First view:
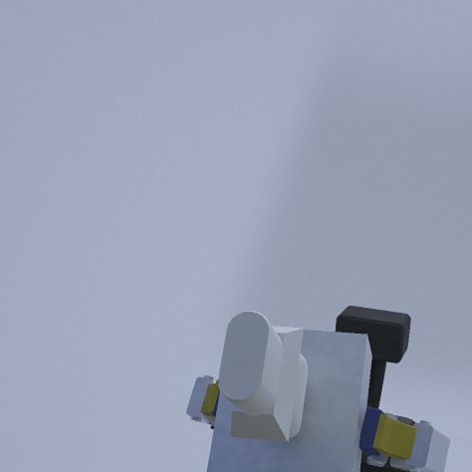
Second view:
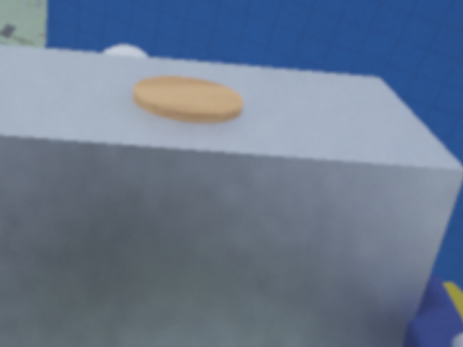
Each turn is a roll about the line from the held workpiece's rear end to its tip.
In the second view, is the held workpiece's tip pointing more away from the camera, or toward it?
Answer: Away
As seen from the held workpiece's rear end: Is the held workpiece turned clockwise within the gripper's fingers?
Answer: Yes
